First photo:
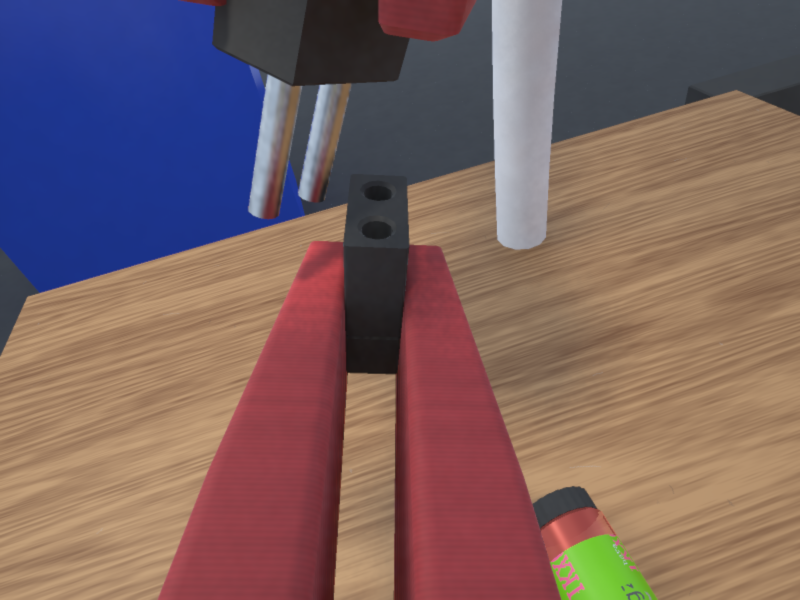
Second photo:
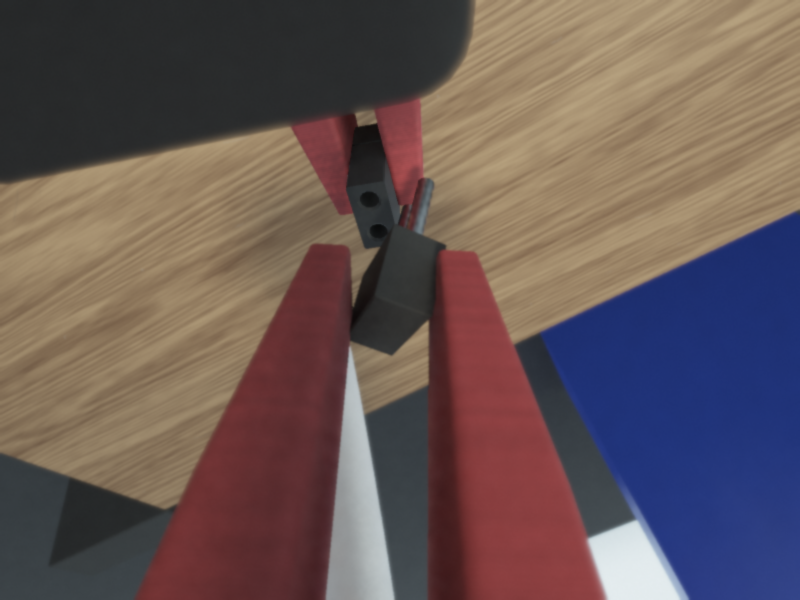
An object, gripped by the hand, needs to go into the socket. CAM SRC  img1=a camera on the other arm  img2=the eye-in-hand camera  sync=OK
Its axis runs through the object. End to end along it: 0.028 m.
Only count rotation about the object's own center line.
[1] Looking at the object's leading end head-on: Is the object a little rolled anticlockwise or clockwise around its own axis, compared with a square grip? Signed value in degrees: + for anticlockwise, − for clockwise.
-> 19
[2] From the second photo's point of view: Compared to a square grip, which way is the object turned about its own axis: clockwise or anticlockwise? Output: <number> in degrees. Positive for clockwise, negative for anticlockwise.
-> 19
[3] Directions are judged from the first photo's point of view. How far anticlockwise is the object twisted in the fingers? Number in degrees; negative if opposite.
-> -19
